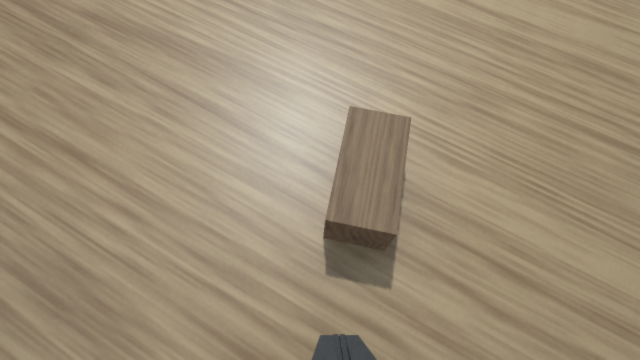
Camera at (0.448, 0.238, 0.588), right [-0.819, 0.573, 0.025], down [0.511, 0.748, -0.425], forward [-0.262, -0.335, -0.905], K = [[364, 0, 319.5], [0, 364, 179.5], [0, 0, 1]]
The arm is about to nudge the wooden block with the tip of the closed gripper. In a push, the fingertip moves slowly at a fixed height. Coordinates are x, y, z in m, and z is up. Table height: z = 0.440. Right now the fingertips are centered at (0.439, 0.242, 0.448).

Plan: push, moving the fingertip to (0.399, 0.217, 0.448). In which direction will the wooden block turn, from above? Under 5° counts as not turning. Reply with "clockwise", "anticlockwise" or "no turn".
anticlockwise

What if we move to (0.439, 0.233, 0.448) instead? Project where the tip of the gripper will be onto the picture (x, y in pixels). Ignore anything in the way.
(323, 320)
